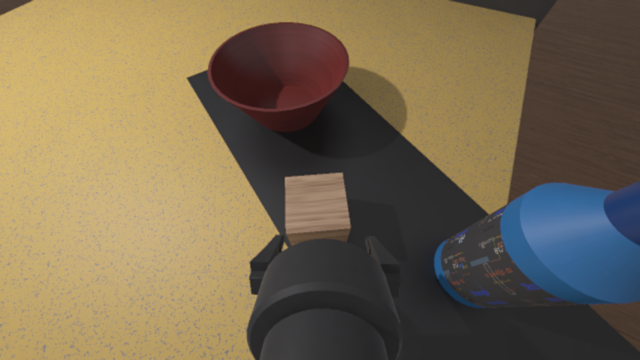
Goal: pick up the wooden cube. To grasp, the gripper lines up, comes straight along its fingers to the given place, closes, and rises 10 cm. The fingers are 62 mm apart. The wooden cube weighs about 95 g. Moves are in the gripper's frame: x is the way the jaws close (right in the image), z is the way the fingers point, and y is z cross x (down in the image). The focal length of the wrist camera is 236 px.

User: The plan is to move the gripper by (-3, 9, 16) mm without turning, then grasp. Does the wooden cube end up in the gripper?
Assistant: No.

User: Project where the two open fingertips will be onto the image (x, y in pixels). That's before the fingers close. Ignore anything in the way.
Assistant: (285, 235) and (358, 236)

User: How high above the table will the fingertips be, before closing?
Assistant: 48 mm

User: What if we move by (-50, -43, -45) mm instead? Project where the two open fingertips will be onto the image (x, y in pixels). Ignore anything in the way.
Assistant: (172, 217) and (288, 219)

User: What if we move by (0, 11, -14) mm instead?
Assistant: (282, 261) and (367, 262)

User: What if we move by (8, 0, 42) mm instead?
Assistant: (300, 211) and (367, 212)

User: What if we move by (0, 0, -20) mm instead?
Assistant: (279, 254) and (369, 256)

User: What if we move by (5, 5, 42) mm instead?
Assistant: (297, 216) and (363, 217)

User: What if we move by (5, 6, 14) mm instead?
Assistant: (293, 234) and (367, 235)

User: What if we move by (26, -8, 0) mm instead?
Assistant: (318, 229) and (400, 230)

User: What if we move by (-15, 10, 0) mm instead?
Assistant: (266, 247) and (344, 249)
